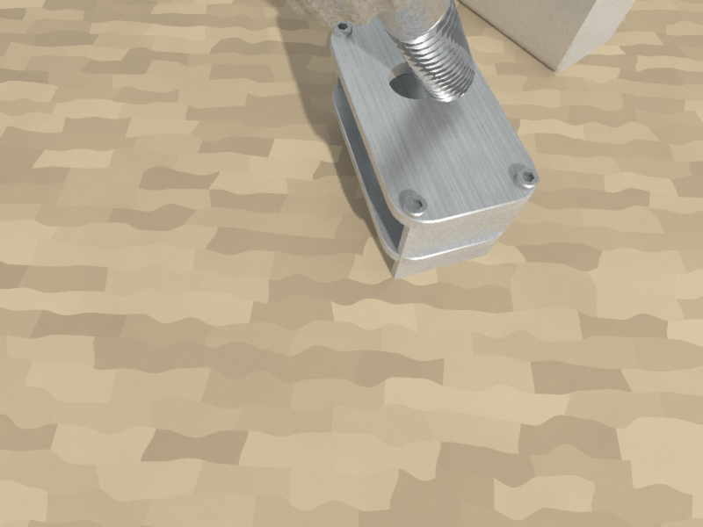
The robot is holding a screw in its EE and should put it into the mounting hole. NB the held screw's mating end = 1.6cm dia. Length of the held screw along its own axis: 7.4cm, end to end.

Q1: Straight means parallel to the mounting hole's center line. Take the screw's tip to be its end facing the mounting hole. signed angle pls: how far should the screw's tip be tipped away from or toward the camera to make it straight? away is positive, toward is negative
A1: -28°
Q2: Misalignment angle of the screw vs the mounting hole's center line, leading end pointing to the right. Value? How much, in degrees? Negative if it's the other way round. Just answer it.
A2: 20
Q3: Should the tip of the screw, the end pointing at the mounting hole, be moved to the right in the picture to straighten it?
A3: No
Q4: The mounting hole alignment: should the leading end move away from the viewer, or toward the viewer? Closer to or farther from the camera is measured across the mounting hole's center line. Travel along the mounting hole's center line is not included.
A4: away
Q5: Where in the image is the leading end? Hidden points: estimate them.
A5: x=448, y=77
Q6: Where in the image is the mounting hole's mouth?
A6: x=414, y=79
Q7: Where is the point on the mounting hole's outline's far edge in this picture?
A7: x=418, y=62
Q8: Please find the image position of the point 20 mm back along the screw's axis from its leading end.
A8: x=432, y=43
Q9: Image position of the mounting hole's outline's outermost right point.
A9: x=439, y=84
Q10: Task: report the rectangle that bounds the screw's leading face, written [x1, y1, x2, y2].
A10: [425, 53, 473, 101]
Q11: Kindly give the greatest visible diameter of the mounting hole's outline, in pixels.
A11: 52
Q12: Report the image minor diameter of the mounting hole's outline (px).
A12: 37
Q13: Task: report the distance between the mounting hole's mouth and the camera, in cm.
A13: 13.8 cm
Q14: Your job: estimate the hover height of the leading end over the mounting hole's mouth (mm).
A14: 4.2
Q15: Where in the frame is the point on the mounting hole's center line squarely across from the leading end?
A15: x=416, y=68
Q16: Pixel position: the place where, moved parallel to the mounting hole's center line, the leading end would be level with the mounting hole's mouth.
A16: x=445, y=88
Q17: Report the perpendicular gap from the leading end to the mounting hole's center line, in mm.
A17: 10.3
